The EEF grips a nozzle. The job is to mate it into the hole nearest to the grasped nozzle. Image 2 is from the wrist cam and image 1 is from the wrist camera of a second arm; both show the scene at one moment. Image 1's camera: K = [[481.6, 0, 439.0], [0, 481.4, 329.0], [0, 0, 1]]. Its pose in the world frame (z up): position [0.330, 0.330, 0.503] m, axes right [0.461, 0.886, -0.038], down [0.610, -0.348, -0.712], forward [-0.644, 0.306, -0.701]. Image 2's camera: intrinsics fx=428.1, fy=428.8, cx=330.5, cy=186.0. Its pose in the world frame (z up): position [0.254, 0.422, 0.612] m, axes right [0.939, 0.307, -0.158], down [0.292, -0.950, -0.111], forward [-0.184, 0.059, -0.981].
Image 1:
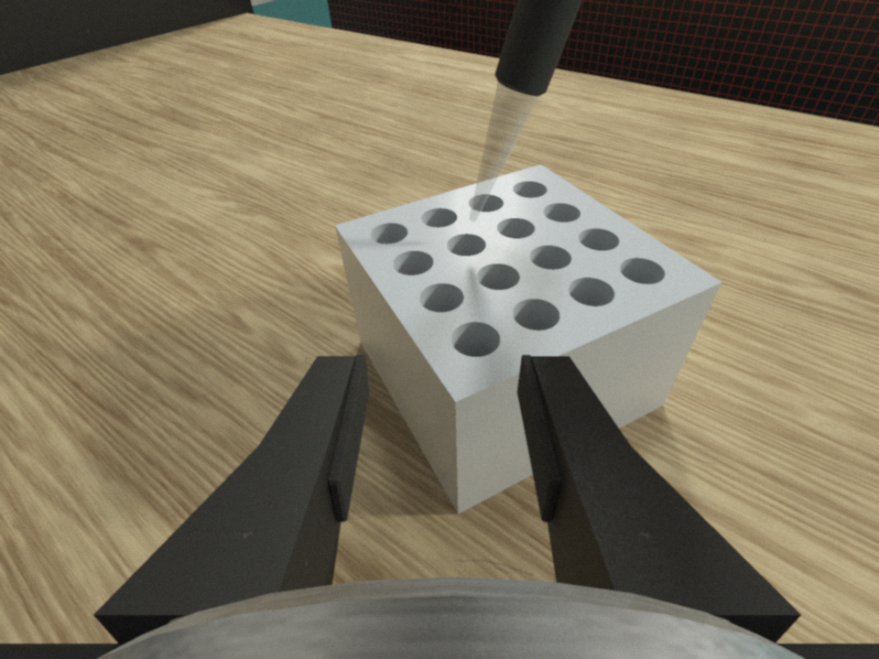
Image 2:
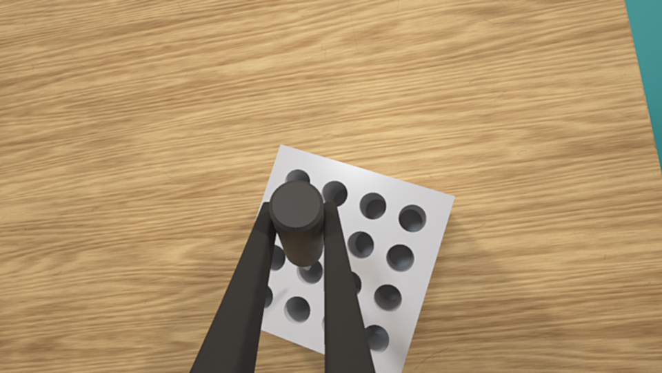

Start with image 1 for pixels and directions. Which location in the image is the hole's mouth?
[466, 244]

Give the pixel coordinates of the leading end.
[472, 220]

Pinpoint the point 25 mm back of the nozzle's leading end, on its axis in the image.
[500, 140]

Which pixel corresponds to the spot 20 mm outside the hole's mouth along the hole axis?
[466, 186]

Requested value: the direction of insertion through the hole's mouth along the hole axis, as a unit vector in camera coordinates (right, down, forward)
[0.04, 0.71, 0.70]

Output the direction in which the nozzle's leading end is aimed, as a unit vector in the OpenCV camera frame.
[-0.26, 0.73, 0.63]

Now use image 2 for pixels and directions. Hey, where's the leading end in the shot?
[307, 267]

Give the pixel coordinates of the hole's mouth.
[309, 271]

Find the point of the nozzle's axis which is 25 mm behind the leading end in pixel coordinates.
[305, 256]

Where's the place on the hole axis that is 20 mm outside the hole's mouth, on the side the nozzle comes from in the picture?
[299, 274]

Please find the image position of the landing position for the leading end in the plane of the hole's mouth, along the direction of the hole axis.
[311, 266]

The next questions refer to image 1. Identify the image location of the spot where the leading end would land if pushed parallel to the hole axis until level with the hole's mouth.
[472, 242]

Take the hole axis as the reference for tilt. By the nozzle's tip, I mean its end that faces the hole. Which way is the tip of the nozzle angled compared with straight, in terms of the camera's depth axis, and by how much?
Toward the camera, 4°

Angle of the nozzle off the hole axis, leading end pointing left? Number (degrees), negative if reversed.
+17

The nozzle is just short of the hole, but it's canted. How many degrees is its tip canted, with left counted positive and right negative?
+17°

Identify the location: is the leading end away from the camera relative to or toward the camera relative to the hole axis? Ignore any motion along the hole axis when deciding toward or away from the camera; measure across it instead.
Away

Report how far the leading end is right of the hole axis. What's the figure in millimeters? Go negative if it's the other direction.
+1.8

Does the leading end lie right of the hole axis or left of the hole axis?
Right
